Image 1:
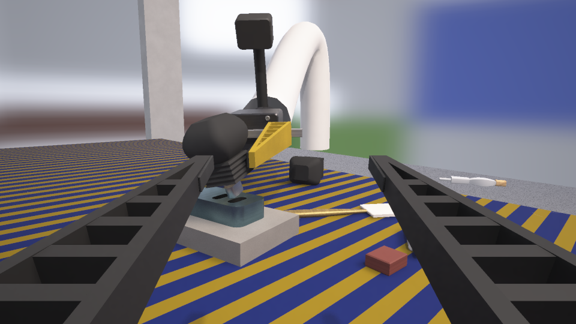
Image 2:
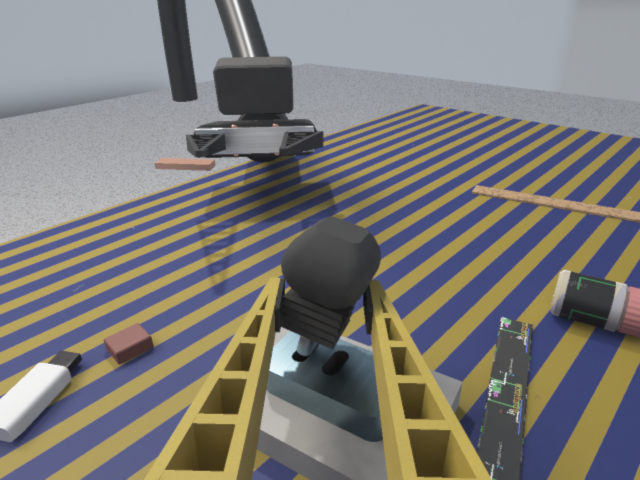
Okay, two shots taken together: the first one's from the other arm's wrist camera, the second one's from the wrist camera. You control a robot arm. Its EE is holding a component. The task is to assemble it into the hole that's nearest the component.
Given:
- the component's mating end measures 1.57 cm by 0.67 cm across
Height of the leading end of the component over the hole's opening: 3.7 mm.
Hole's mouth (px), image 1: [237, 199]
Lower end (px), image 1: [236, 194]
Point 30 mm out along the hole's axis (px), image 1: [236, 158]
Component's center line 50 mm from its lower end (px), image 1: [212, 127]
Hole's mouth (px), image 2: [305, 350]
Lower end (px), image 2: [307, 346]
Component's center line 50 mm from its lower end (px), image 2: [338, 244]
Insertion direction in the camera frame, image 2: [0.03, 0.87, 0.48]
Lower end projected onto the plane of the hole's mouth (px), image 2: [307, 352]
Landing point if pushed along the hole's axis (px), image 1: [236, 199]
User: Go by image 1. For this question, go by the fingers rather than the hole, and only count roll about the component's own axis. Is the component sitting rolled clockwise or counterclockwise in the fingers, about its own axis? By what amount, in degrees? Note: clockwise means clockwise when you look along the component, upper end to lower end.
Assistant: Clockwise, 18.1°
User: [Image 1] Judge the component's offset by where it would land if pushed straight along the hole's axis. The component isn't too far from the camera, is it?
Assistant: Yes, it is.
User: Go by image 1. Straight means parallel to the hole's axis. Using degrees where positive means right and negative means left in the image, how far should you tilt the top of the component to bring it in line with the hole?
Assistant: 17.6°
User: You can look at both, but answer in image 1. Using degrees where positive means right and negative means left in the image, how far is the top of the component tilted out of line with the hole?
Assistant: -17.6°
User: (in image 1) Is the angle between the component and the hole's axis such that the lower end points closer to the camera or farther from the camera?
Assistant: Farther
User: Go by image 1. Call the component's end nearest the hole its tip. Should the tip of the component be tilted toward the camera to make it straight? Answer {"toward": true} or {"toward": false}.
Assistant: {"toward": true}
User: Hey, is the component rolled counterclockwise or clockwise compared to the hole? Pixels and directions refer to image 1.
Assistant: Counterclockwise
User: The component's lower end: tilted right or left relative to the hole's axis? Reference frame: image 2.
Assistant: Left
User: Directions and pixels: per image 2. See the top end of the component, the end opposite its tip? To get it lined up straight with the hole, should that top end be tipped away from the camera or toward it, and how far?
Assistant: Toward the camera, 5.8 degrees.
